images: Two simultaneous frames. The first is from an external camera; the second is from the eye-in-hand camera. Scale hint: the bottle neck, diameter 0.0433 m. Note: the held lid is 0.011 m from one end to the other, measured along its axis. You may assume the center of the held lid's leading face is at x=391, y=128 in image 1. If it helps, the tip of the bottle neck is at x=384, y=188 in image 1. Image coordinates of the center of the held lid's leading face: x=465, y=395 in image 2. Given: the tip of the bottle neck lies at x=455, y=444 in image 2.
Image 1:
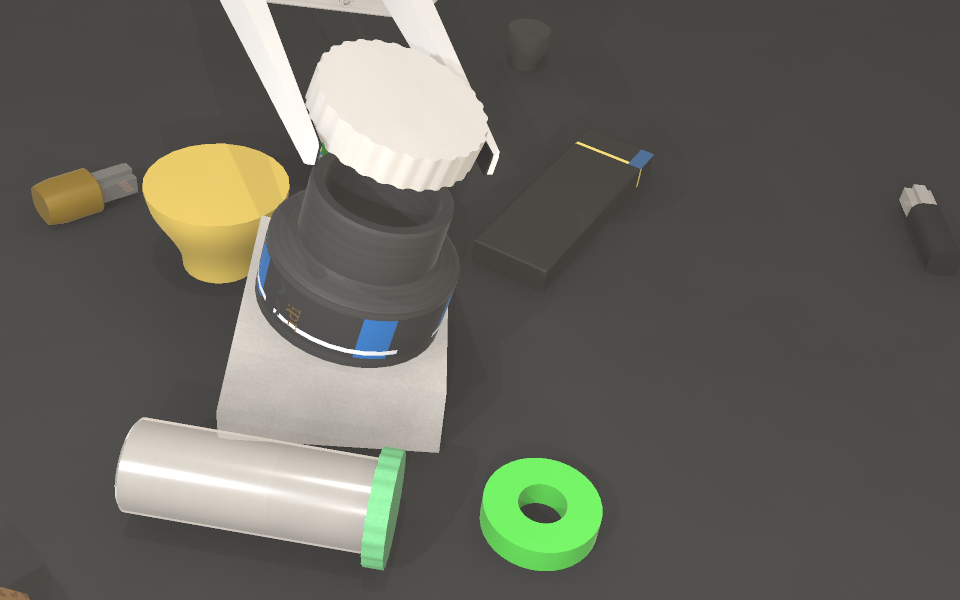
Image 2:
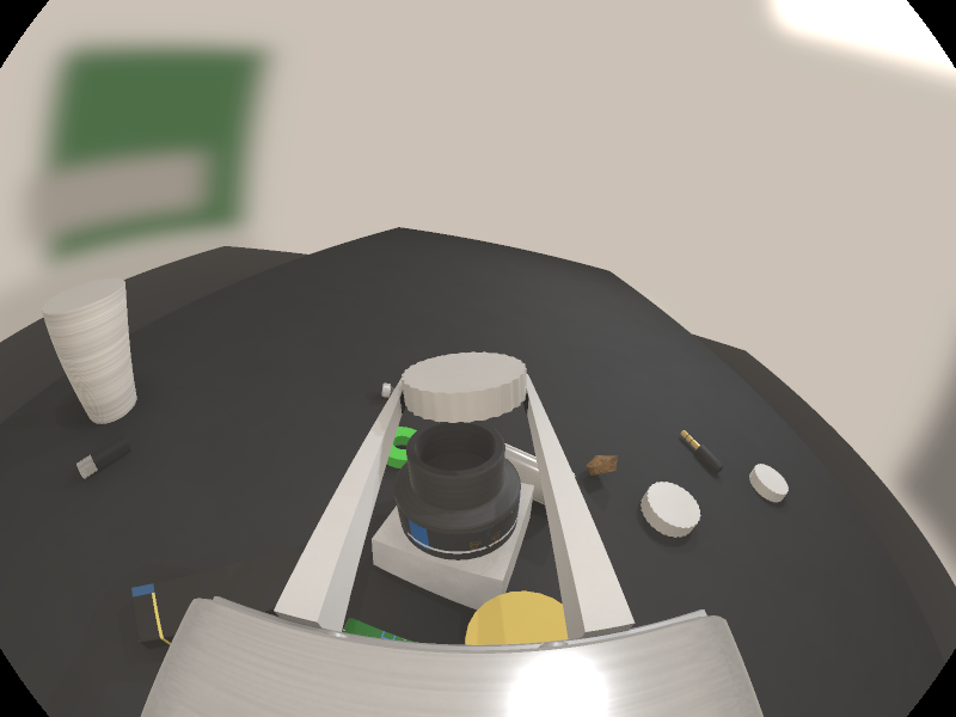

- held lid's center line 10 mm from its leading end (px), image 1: x=403, y=100
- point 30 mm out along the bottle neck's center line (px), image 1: x=410, y=102
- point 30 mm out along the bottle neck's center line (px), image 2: x=453, y=382
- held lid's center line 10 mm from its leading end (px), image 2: x=463, y=371
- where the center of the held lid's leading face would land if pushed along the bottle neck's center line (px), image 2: x=466, y=440
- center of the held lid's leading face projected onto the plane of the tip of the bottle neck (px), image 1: x=371, y=193
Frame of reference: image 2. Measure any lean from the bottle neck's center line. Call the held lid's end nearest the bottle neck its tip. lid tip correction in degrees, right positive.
-3
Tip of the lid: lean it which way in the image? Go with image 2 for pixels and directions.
Left
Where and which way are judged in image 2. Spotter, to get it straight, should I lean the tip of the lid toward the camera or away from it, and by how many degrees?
Away from the camera, 6°
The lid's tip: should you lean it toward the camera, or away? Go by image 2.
away
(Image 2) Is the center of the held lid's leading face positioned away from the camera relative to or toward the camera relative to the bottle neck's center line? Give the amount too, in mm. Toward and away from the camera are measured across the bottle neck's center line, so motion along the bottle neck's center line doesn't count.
away, 2.4 mm
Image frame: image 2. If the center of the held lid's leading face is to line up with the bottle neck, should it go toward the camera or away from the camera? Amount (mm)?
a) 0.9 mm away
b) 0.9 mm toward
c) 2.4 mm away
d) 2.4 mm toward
d
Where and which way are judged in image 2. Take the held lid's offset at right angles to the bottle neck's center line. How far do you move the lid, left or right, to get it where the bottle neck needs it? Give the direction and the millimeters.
4.9 mm left
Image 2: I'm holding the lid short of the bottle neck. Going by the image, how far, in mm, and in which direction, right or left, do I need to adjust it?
4.9 mm, left
